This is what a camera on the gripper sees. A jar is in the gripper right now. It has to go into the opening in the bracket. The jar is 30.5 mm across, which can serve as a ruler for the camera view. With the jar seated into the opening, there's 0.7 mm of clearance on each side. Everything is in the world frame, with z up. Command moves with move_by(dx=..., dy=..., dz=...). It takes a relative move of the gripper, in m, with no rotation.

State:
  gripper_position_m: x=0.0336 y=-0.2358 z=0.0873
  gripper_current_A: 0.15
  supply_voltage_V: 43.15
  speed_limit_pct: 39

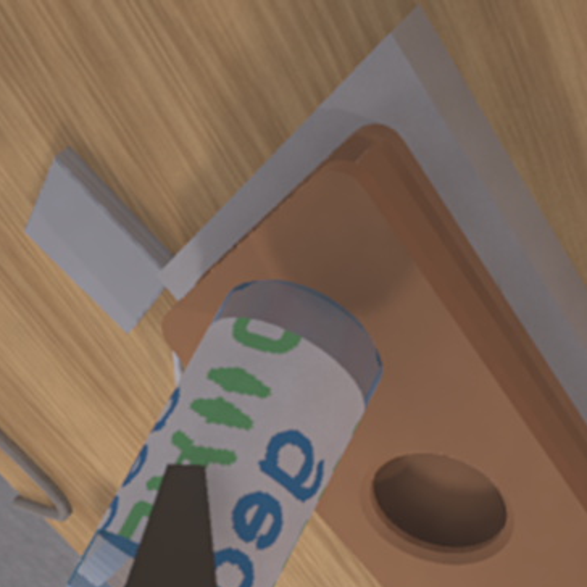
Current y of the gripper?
-0.2358 m
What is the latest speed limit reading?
39%
